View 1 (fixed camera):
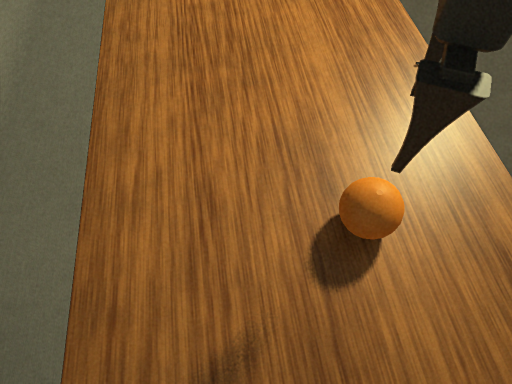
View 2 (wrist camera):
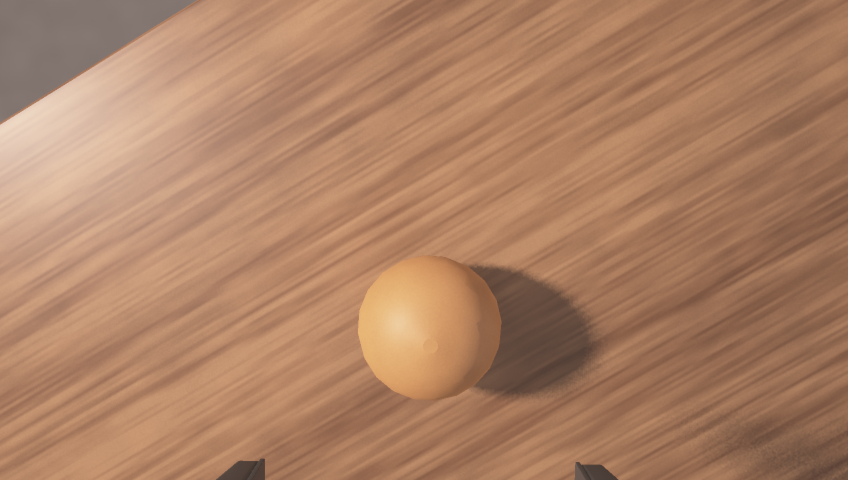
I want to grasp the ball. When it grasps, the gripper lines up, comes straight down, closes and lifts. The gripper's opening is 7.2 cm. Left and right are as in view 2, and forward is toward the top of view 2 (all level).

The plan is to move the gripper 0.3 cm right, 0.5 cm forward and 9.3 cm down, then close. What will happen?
It slips out of the fingers as they lift.
